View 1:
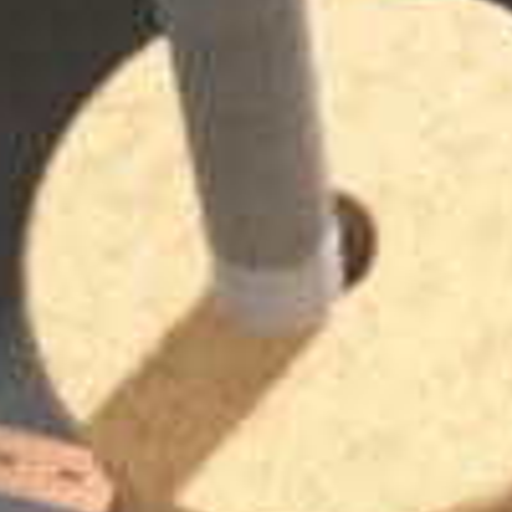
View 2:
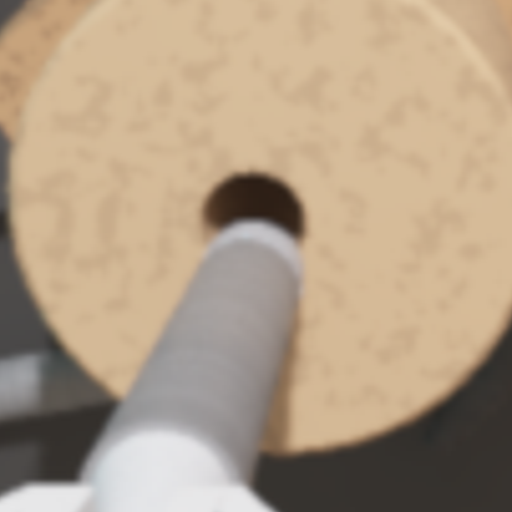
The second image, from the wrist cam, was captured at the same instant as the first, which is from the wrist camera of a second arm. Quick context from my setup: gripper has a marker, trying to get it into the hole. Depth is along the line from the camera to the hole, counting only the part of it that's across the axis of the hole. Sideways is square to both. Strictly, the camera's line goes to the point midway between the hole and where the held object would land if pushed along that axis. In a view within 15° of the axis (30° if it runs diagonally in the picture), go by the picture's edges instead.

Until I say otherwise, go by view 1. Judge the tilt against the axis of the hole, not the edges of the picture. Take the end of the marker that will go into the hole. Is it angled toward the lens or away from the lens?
Toward the lens
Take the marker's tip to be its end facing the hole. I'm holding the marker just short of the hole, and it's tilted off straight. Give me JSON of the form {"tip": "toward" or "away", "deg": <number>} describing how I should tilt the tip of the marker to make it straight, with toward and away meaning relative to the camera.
{"tip": "away", "deg": 4}
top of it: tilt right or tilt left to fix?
left
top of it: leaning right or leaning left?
right
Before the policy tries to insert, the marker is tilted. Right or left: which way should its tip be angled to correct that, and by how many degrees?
Right, 8 degrees
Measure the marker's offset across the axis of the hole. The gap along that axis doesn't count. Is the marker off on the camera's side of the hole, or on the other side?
the camera's side
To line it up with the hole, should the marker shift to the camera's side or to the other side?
the other side
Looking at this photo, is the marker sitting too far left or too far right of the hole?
It's sitting too far left.
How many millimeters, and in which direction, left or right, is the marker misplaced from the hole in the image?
4.6 mm, left
